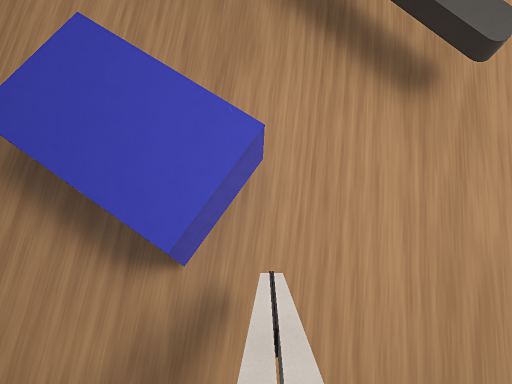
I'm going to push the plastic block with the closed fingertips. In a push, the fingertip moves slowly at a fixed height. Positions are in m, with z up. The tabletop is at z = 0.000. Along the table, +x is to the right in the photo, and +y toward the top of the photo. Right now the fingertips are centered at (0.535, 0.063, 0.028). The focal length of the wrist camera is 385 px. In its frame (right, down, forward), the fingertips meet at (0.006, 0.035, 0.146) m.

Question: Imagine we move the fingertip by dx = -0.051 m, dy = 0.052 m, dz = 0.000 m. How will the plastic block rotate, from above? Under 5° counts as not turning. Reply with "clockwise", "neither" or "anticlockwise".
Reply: neither

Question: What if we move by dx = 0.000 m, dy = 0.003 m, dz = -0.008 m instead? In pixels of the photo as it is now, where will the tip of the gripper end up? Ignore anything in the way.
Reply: (270, 276)

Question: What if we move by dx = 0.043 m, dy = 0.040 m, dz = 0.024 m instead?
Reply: (395, 160)

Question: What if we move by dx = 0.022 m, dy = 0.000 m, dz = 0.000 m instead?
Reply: (329, 283)

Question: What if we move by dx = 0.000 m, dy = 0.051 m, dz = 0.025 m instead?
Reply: (272, 131)

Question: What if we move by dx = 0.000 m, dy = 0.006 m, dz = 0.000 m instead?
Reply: (269, 266)

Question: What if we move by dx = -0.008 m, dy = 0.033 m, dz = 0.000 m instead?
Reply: (251, 201)
